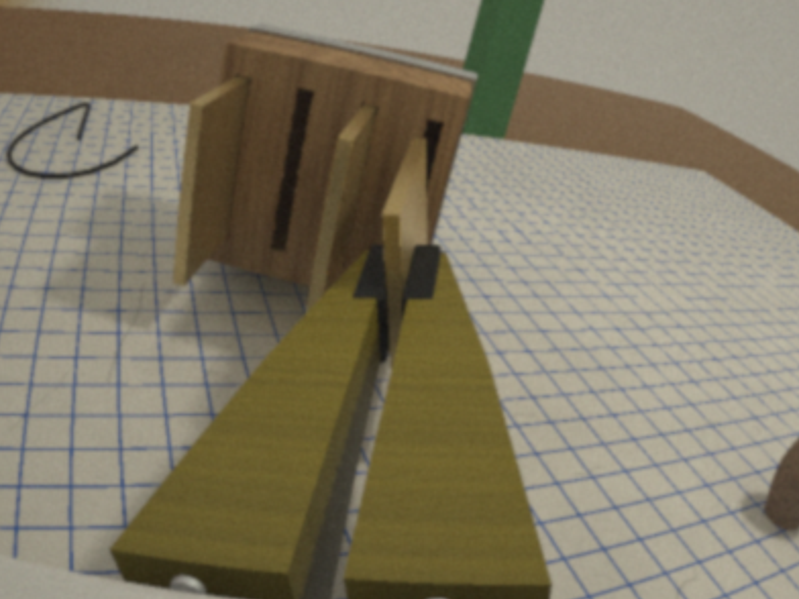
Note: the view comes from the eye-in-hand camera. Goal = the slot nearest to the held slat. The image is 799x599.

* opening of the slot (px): (414, 203)
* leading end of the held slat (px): (420, 223)
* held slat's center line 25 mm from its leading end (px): (413, 252)
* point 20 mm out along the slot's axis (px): (409, 224)
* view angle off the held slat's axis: 22 degrees
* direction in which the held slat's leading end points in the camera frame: [0.02, -0.43, 0.90]
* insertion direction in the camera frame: [0.02, -0.43, 0.90]
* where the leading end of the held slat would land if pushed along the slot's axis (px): (422, 216)
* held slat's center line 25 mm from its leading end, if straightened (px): (413, 252)

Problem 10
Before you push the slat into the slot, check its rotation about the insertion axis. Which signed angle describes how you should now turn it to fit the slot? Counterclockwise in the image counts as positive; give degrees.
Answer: -14°

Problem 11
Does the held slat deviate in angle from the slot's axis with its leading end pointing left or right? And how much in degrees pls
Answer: 0 degrees

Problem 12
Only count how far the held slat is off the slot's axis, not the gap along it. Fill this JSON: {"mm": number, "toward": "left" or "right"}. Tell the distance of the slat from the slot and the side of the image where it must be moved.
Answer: {"mm": 4, "toward": "left"}

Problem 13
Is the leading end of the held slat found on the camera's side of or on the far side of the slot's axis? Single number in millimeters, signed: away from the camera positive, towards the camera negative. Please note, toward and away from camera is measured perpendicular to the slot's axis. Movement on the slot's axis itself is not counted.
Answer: 4

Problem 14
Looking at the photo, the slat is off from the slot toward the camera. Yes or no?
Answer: No
